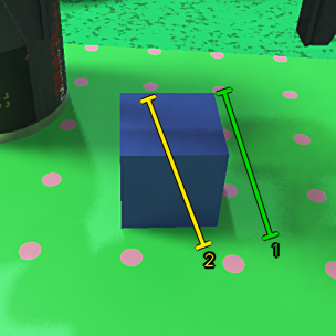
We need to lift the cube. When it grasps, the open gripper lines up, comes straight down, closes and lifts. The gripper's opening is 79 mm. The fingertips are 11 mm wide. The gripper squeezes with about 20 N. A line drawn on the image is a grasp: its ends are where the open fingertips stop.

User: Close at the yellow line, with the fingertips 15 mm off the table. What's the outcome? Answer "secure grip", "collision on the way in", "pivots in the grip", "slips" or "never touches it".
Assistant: secure grip
